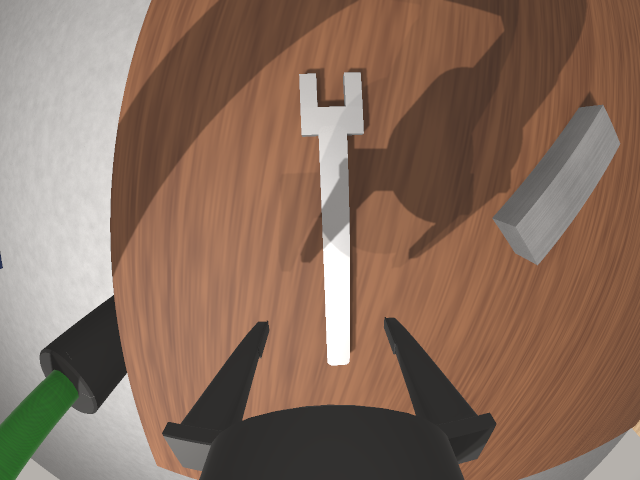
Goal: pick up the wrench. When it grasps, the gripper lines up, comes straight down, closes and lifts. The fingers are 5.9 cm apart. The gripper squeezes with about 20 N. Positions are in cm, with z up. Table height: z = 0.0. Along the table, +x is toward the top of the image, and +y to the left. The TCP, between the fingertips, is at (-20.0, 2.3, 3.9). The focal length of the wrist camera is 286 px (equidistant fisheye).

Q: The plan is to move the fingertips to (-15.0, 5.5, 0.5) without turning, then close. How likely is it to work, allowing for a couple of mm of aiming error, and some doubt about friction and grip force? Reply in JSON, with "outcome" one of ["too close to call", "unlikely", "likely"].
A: {"outcome": "unlikely"}

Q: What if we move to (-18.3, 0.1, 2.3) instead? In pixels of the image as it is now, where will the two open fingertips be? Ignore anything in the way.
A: (312, 282) and (418, 278)

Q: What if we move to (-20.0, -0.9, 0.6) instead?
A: (329, 298) and (422, 293)

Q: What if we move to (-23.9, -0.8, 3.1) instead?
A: (328, 373) and (423, 365)

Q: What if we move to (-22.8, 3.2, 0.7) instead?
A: (266, 334) and (356, 332)

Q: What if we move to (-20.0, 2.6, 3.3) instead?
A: (264, 319) and (375, 316)

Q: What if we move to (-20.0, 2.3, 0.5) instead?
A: (278, 296) and (373, 293)

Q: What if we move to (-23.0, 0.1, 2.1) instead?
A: (313, 351) and (407, 345)
